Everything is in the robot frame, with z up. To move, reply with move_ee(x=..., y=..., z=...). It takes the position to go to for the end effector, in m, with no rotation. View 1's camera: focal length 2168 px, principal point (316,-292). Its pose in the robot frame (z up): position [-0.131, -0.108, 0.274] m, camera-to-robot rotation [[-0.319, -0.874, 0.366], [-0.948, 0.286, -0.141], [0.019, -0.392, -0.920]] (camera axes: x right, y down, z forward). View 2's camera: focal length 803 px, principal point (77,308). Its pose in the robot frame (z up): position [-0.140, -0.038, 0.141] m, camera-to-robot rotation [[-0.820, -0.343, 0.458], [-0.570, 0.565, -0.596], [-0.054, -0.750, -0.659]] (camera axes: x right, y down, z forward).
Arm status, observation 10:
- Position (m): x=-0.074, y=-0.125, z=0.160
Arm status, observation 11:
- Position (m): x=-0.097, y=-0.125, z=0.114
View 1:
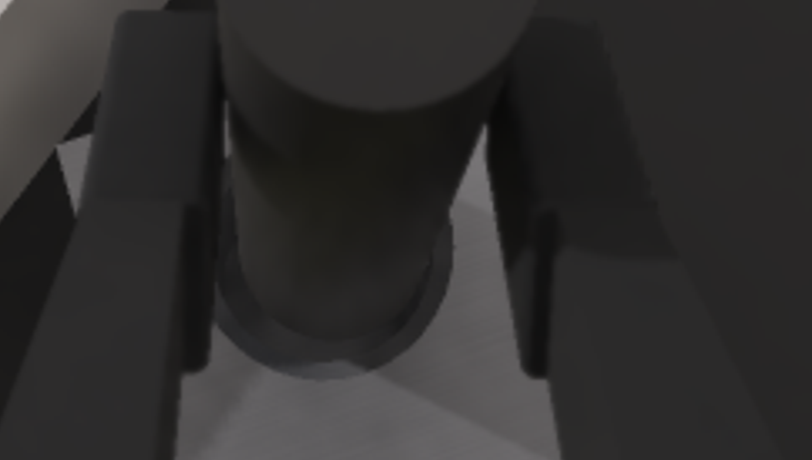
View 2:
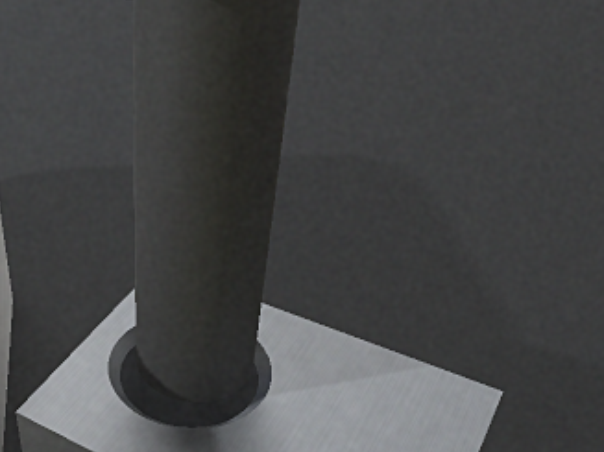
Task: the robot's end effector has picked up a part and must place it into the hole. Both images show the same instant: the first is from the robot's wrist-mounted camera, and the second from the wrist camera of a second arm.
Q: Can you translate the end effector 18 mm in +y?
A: move_ee(x=-0.097, y=-0.107, z=0.114)
